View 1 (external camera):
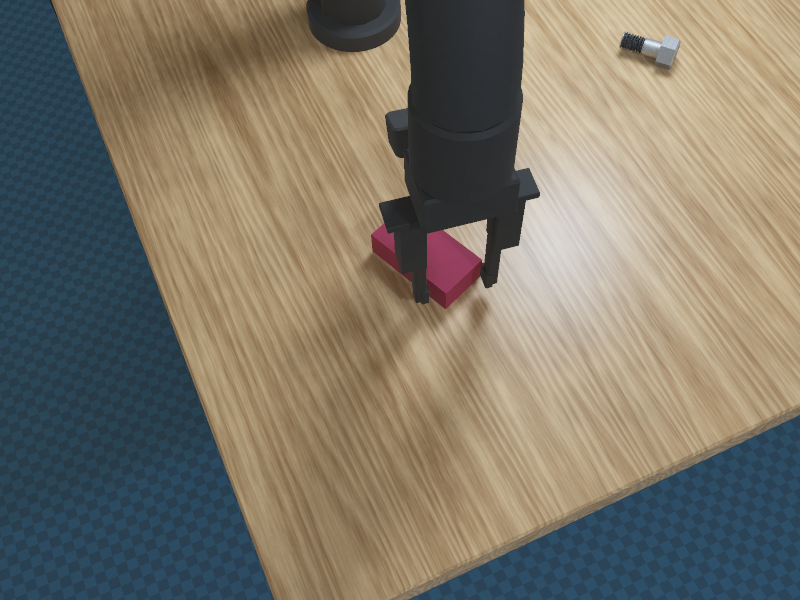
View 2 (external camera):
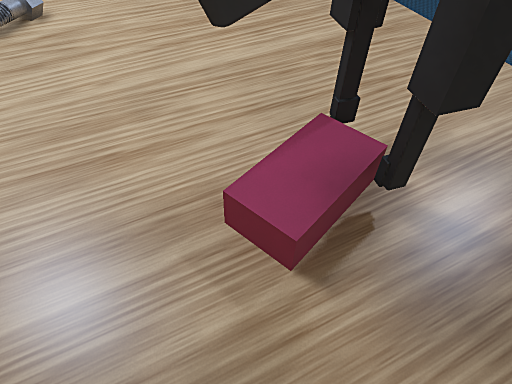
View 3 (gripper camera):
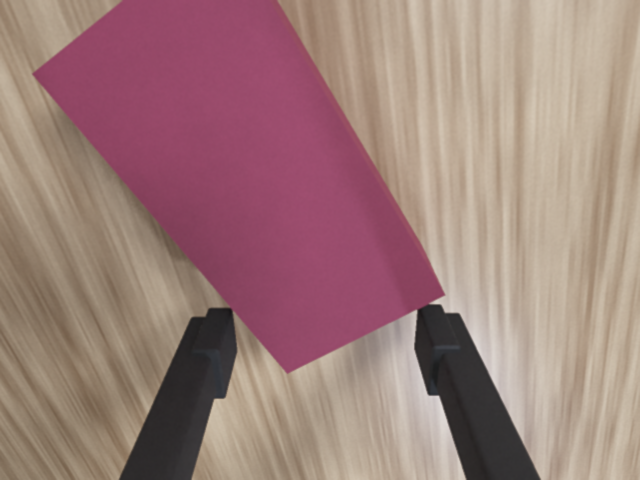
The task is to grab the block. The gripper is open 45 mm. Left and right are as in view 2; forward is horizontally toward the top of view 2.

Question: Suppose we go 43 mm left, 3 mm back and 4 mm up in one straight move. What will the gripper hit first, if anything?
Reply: The block
